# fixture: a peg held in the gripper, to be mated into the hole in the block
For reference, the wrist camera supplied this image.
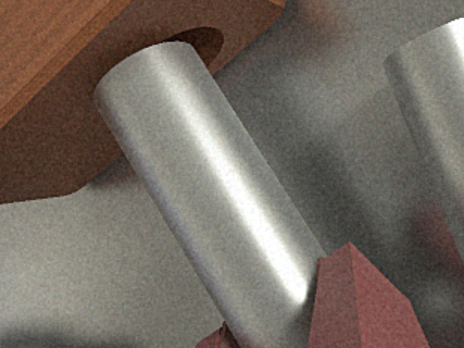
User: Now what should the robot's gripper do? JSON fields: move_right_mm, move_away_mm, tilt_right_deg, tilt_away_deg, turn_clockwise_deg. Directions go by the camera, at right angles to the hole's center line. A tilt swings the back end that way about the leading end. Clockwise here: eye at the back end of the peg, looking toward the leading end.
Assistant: {"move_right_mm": 6.6, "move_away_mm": 6.2, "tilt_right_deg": 0, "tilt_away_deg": 0, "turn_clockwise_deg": 0}
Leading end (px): (145, 77)
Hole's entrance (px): (175, 63)
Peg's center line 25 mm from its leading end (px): (211, 182)
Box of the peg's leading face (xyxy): [92, 41, 195, 110]
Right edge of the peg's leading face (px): (194, 49)
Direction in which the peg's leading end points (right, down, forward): [-0.54, -0.83, 0.15]
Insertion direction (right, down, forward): [-0.54, -0.83, 0.15]
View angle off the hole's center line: 66°
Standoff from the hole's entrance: 2 mm
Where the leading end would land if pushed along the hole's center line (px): (140, 68)
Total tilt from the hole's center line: 0°
